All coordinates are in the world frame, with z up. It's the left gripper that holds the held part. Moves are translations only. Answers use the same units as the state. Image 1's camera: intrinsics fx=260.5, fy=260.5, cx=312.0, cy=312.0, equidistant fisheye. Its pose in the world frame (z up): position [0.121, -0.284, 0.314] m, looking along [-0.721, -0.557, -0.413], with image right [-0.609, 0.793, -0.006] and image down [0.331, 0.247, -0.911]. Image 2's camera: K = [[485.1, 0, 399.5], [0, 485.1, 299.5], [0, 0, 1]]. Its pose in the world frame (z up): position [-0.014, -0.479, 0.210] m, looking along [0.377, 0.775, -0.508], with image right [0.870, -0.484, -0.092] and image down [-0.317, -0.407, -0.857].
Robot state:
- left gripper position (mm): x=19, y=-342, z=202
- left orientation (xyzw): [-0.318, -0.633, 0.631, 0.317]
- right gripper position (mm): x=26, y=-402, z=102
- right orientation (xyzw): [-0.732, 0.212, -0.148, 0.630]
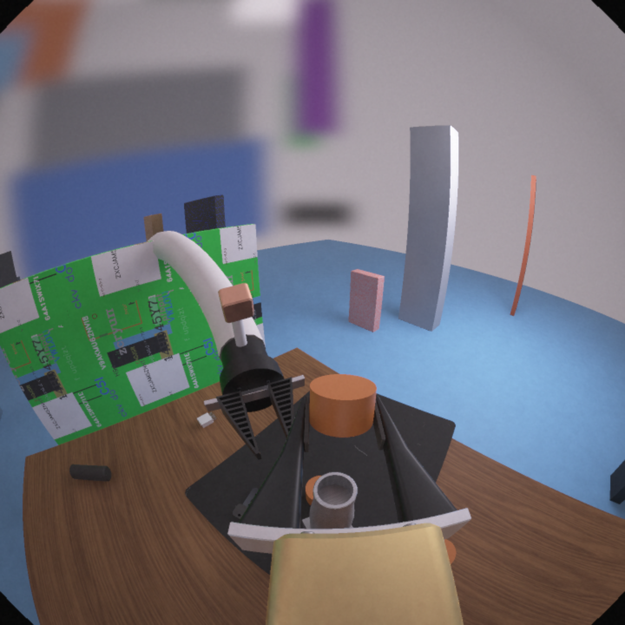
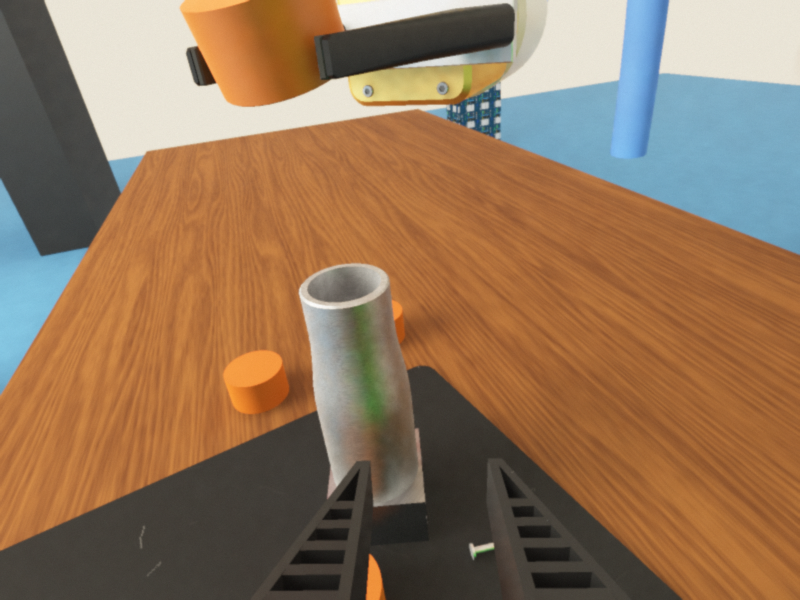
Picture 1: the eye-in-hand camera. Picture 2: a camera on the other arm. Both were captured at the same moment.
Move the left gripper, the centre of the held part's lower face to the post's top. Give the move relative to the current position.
x=8, y=6, z=-72
